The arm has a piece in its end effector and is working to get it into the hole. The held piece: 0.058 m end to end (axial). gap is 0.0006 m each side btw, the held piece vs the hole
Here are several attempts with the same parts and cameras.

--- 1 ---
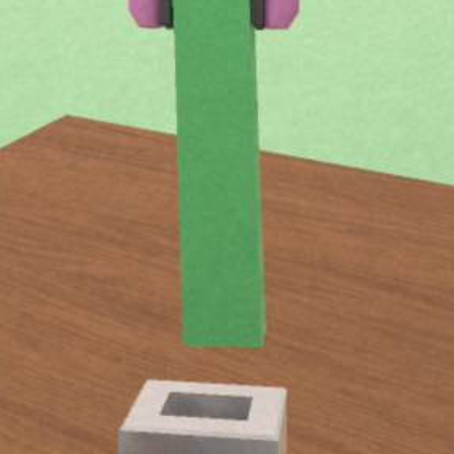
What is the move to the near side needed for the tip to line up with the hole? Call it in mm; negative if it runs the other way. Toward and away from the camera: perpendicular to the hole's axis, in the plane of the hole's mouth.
-2
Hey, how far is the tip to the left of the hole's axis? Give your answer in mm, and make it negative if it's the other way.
-2
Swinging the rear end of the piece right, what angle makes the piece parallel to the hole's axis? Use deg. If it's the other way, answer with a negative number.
2
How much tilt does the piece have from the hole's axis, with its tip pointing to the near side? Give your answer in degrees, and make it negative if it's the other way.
1

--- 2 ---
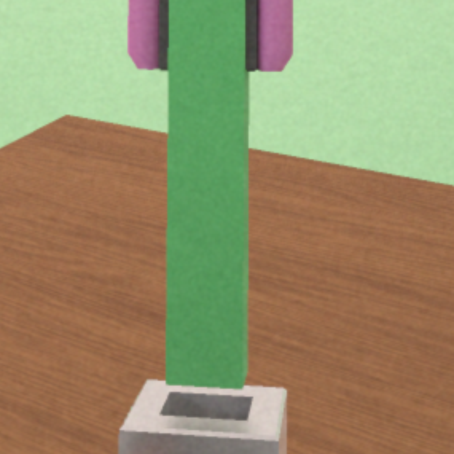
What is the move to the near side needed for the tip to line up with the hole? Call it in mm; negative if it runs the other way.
0
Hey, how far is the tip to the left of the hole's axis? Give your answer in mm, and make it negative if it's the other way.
0
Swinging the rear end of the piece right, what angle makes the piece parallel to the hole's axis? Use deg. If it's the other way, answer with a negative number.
0
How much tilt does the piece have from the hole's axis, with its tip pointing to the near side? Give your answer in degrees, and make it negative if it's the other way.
0
